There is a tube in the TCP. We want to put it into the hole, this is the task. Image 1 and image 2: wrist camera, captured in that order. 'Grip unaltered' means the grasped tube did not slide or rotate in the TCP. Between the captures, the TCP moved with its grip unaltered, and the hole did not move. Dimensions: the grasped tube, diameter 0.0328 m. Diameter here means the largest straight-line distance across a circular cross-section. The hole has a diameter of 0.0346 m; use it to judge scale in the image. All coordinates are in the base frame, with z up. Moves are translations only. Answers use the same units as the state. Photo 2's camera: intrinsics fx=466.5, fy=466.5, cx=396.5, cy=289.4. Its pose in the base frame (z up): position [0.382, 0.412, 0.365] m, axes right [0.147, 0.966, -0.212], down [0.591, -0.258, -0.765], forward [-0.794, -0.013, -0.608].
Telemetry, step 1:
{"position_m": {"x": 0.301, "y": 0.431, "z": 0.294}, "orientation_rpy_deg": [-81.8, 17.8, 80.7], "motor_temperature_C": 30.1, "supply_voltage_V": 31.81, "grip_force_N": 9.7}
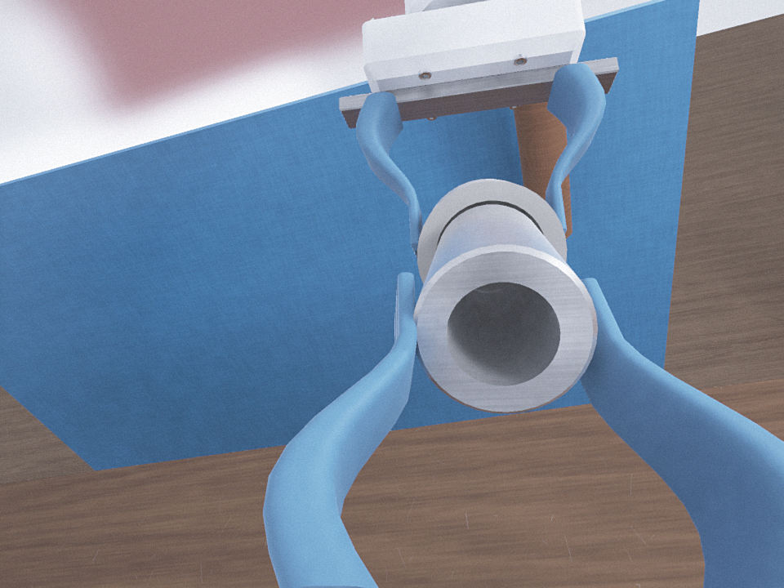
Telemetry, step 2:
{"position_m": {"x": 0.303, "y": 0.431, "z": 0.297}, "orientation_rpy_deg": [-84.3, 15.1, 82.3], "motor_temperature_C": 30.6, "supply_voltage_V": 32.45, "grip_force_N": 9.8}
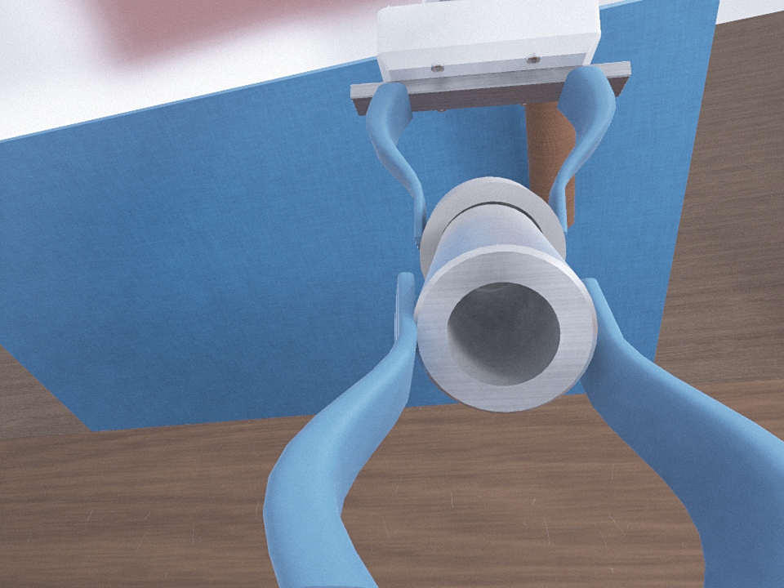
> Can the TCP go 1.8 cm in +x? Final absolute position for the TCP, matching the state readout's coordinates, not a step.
{"x": 0.321, "y": 0.431, "z": 0.297}
